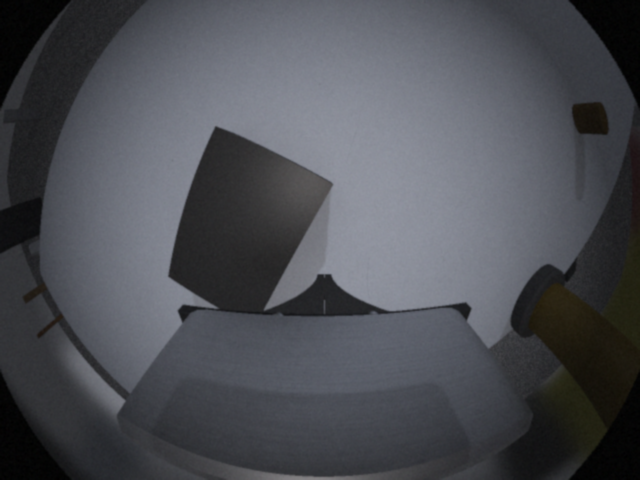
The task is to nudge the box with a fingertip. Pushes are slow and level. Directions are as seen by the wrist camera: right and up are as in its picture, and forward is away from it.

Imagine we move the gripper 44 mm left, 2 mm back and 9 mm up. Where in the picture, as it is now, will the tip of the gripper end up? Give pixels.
(249, 267)

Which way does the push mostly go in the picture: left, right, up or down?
left

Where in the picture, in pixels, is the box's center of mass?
(239, 231)

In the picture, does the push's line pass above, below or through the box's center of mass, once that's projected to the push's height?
Below it

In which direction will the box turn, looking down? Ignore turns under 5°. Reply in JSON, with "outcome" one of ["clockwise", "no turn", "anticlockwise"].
{"outcome": "clockwise"}
